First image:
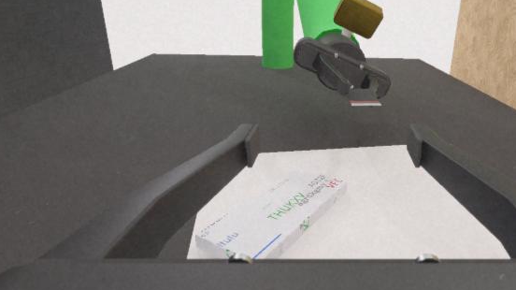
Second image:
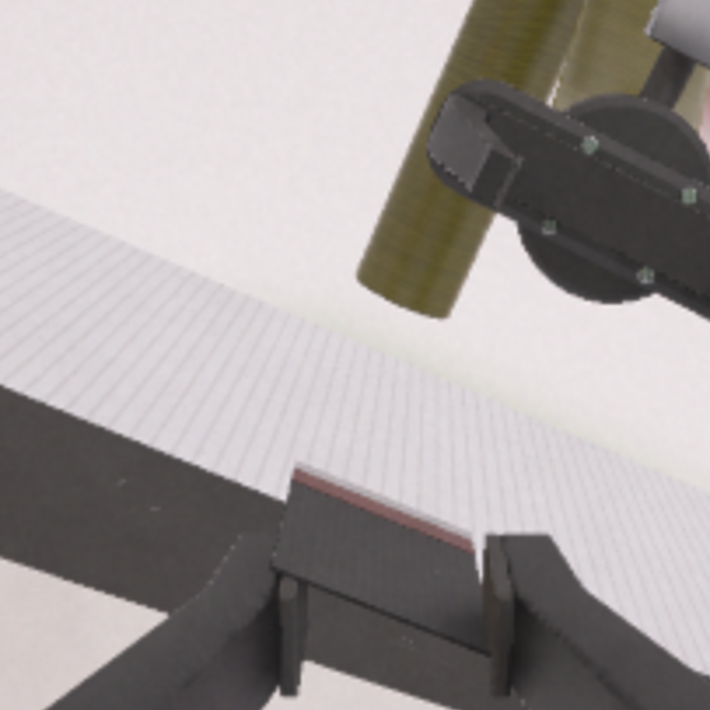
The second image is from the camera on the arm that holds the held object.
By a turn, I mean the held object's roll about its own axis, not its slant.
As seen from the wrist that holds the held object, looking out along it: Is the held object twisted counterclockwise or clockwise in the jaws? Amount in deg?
23 degrees clockwise

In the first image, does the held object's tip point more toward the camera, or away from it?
Toward

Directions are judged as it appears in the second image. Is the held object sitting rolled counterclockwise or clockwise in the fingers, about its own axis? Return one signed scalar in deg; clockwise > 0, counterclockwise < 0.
23

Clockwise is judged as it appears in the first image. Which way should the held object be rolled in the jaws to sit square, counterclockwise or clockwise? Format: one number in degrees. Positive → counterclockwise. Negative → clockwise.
-23

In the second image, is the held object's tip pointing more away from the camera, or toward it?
Away
